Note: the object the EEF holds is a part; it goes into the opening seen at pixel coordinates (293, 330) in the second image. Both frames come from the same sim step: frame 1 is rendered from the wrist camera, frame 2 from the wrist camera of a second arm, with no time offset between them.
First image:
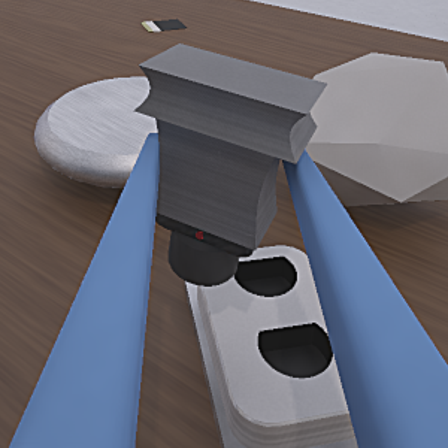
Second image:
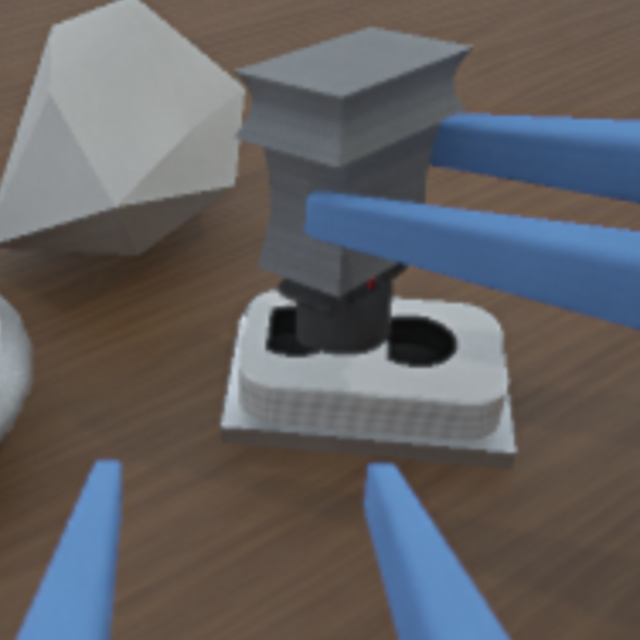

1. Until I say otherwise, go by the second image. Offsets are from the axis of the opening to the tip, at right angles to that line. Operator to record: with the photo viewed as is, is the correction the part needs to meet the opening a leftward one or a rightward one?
Leftward
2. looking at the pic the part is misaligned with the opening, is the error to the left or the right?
to the right
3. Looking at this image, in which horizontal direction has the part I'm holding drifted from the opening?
To the right.
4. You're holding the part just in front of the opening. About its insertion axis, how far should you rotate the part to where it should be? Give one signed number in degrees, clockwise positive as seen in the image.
-35°
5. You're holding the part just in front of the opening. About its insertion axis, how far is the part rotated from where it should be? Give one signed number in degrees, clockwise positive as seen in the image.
+35°
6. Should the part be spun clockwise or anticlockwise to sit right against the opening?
anticlockwise
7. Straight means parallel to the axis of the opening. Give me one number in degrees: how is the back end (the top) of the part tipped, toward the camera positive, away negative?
-8°
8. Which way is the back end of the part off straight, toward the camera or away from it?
Away from the camera, by 8°.
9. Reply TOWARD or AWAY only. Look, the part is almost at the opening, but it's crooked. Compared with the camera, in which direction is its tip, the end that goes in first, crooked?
TOWARD
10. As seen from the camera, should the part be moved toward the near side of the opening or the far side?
far
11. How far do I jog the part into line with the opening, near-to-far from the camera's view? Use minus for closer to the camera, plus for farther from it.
+24.1 mm
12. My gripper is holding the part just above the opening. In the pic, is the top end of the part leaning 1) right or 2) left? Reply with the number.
2
